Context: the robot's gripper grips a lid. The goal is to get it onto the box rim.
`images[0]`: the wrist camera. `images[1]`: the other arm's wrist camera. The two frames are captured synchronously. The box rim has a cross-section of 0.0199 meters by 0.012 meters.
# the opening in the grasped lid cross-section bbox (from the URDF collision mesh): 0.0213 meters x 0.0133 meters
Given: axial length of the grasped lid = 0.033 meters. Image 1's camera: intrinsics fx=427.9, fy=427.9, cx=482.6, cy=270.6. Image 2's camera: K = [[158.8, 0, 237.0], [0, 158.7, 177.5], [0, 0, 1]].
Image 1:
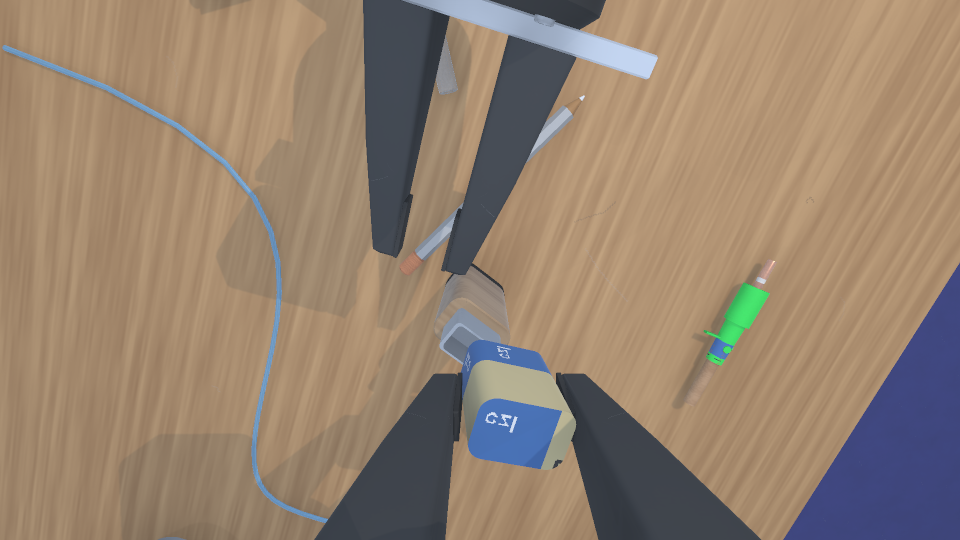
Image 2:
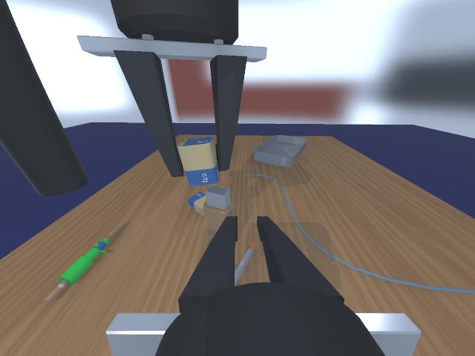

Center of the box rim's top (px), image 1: (470, 350)
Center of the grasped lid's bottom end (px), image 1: (501, 369)
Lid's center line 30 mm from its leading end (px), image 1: (519, 426)
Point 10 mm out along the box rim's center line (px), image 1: (469, 363)
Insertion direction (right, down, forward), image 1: [0.00, -0.24, 0.97]
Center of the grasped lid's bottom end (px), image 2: (204, 179)
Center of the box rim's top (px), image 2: (217, 190)
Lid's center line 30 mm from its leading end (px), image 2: (196, 145)
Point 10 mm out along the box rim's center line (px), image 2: (217, 180)
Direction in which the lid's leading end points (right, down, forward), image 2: [0.12, 0.86, 0.50]
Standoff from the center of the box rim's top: 12 mm
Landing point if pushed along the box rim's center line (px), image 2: (206, 191)
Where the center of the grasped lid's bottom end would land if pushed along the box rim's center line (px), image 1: (500, 352)
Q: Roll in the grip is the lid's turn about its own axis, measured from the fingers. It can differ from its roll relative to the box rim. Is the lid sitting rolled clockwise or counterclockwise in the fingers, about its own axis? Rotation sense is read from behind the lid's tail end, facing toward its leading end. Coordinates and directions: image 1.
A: Clockwise
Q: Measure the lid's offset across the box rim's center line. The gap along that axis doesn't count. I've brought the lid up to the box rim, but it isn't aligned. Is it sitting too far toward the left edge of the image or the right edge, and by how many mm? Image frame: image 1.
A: The right edge, 10 mm
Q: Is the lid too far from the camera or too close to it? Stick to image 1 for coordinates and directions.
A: Too far from the camera, by 1 mm.
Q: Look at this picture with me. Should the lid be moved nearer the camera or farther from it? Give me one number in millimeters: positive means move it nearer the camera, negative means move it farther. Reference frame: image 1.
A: +1 mm
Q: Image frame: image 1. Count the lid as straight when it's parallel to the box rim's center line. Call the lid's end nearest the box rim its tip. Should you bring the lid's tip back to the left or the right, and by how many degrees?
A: The right, 6°
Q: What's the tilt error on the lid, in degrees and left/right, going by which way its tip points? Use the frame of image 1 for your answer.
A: 6° left
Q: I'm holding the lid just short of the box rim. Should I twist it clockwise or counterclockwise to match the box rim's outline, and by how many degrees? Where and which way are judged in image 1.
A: Clockwise, 22 degrees.
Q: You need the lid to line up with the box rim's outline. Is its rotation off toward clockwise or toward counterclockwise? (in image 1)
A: It's off toward counterclockwise.
